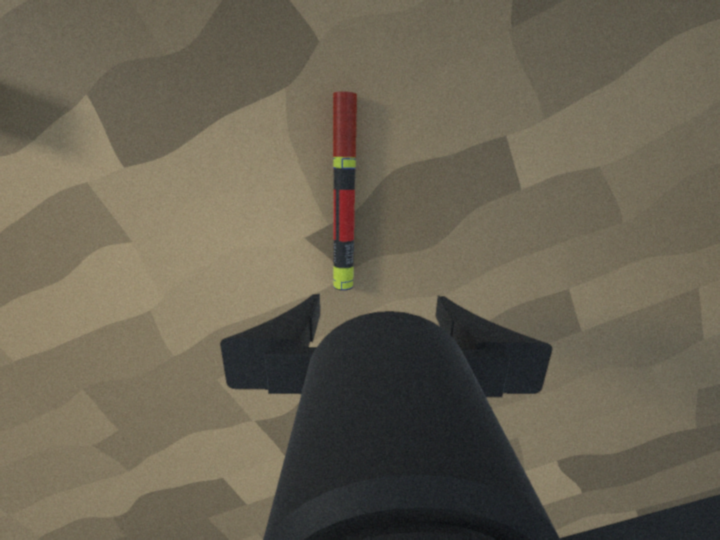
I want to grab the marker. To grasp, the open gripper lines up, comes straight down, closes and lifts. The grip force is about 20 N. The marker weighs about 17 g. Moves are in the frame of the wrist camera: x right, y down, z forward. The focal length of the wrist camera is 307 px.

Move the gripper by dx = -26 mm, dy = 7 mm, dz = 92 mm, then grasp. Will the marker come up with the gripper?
No.

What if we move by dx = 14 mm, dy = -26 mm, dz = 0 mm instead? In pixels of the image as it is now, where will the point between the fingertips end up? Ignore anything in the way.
(404, 257)

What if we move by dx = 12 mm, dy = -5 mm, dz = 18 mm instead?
(396, 292)

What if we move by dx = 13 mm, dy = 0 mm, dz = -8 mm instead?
(404, 306)

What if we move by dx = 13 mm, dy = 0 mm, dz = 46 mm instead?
(392, 297)

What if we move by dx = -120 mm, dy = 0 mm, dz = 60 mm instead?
(212, 295)

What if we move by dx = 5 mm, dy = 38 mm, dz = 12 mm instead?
(385, 366)

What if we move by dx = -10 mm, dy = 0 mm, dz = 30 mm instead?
(359, 299)

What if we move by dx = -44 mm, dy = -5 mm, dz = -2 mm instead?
(297, 296)
